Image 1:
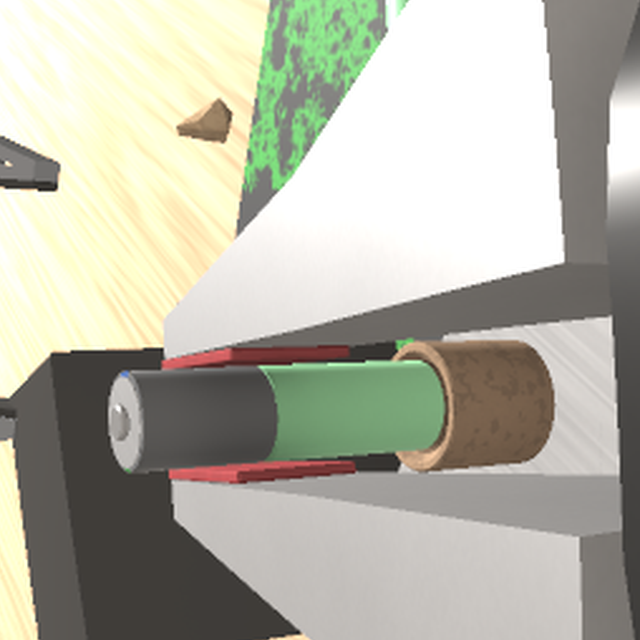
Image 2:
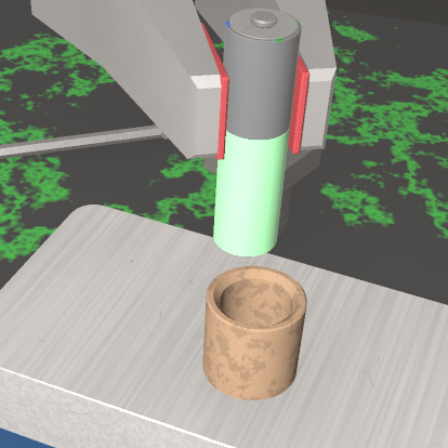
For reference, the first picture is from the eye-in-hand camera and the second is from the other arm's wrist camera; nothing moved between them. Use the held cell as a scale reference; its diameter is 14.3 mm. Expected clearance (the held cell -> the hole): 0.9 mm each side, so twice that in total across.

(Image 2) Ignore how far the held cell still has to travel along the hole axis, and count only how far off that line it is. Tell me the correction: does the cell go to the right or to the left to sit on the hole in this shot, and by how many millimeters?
To the right, 3.9 millimeters
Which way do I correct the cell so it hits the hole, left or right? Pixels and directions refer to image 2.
right
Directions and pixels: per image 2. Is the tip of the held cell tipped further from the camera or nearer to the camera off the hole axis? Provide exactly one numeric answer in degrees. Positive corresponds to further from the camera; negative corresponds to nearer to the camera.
0
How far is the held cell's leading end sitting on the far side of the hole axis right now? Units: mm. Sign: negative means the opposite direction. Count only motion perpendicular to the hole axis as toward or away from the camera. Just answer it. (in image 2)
11.2
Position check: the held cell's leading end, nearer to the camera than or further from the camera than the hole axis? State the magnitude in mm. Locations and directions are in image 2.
further, 11.2 mm
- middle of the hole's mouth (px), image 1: (416, 407)
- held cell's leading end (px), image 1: (420, 405)
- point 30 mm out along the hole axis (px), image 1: (259, 416)
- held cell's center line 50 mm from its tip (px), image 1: (124, 422)
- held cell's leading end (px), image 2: (245, 238)
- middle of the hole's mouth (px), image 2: (256, 296)
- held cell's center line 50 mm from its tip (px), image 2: (263, 22)
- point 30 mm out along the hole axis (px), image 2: (268, 181)
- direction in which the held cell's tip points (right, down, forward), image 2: [-0.06, 0.71, 0.70]
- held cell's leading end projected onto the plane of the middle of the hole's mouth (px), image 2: (242, 263)
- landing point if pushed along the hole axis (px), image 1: (456, 403)
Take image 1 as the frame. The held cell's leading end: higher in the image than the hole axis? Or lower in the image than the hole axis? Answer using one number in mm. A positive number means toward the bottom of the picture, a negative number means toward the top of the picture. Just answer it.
-0.3
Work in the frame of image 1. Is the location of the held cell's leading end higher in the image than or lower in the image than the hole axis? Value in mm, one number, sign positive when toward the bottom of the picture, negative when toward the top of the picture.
-0.3
